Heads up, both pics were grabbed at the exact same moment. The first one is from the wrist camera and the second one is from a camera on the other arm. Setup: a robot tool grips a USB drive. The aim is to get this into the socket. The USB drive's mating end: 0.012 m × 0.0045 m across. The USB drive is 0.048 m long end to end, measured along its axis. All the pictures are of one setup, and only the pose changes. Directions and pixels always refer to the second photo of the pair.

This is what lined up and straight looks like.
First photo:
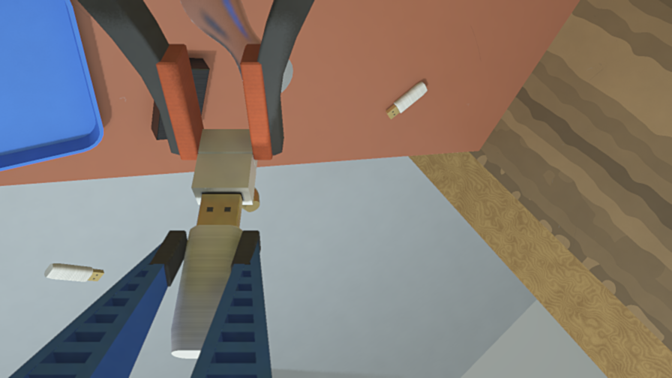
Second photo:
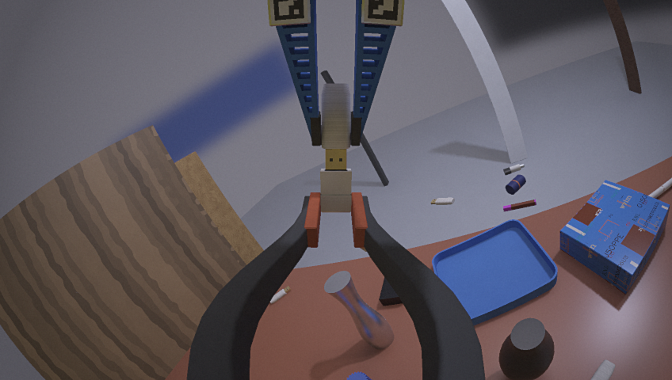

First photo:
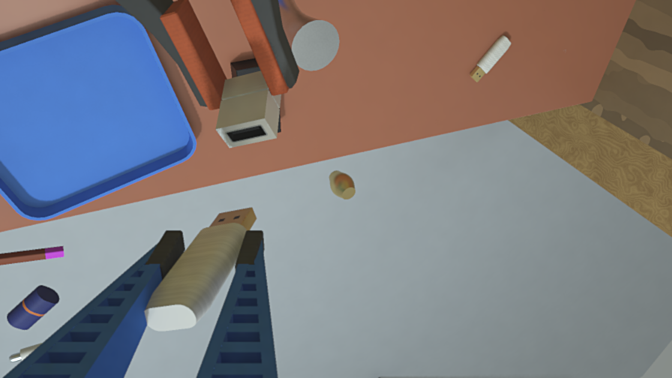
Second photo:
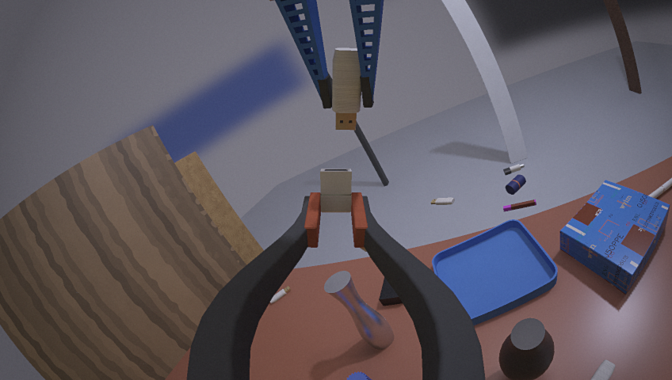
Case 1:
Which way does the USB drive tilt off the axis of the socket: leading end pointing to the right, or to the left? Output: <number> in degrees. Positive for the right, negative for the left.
-1.4

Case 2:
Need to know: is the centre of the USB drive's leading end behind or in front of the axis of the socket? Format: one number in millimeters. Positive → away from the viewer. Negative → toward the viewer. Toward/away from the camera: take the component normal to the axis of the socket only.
11.6

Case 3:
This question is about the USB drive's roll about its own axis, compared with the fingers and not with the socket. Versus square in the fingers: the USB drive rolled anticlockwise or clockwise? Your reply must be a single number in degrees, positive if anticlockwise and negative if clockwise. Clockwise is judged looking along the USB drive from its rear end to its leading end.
16.5

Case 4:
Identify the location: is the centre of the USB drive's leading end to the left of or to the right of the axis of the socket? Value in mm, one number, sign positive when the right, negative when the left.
5.4

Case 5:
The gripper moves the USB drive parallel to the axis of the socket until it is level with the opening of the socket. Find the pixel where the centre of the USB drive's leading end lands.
[345, 167]

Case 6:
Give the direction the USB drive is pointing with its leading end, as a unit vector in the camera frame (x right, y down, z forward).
[-0.01, 0.74, 0.67]

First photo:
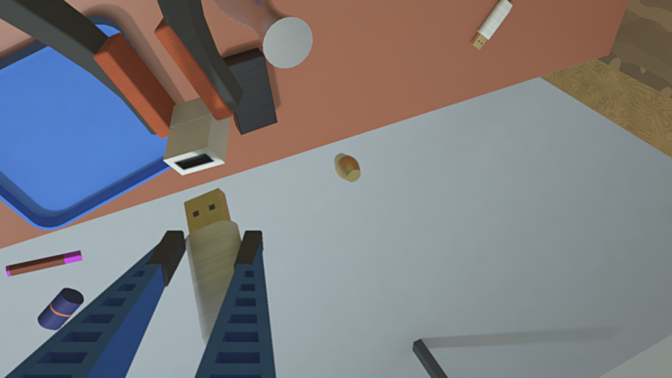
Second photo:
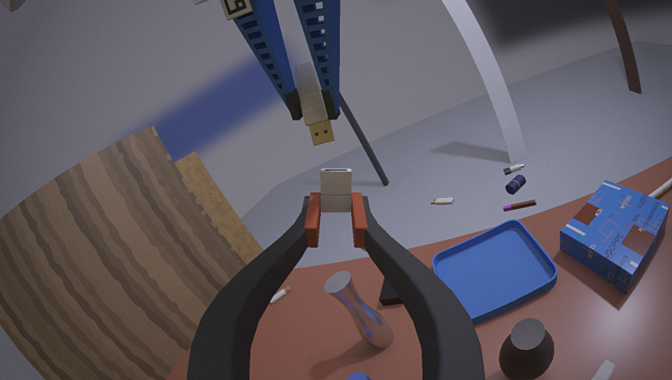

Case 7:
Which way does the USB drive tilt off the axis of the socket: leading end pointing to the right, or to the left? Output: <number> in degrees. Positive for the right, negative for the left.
13.9

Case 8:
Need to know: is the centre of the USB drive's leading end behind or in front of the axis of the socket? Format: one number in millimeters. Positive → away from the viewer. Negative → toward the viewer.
-0.2

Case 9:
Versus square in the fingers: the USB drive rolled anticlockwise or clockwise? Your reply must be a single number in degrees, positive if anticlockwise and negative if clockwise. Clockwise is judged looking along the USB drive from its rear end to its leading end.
15.1

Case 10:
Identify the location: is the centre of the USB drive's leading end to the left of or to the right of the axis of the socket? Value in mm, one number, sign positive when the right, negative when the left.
-6.4

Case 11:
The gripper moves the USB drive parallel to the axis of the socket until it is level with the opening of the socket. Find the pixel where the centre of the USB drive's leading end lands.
[324, 170]

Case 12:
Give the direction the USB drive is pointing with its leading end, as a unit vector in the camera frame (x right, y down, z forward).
[0.24, 0.97, 0.10]
